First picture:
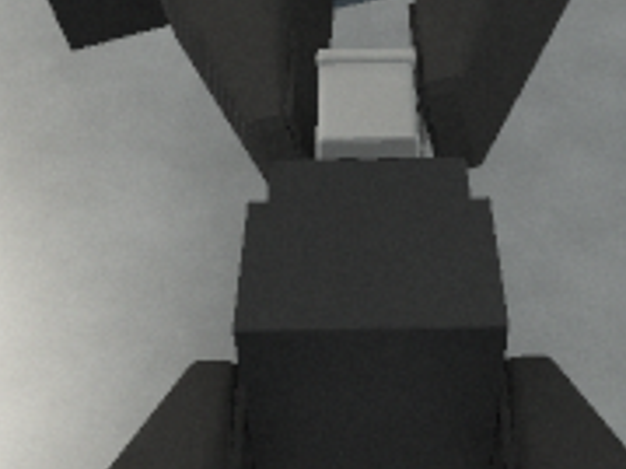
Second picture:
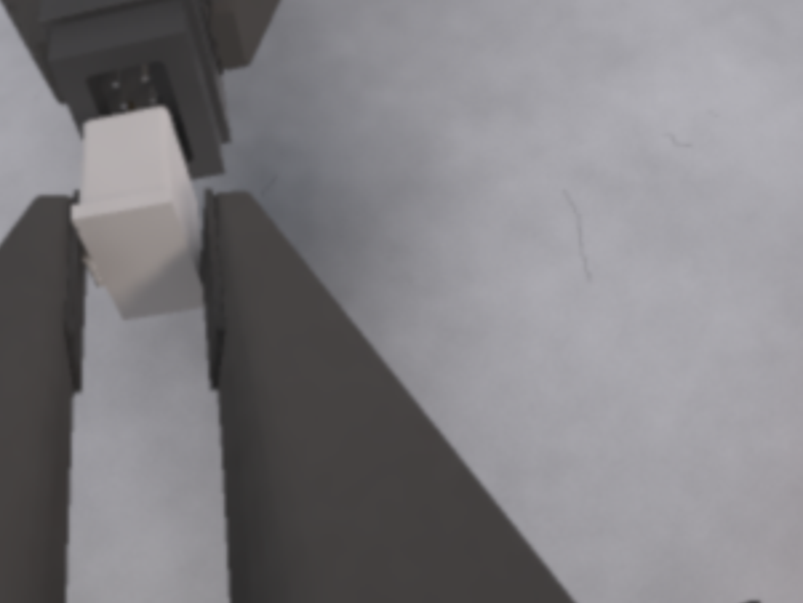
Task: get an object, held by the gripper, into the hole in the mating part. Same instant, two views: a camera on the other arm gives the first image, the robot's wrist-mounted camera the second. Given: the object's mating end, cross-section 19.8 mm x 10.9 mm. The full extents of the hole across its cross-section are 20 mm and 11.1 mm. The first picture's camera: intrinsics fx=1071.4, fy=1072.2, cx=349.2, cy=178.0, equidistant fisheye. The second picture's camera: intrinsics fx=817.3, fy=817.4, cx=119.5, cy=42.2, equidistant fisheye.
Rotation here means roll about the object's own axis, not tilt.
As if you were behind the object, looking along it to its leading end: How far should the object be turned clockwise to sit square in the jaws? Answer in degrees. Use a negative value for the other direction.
14
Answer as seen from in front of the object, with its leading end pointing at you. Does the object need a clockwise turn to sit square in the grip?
no
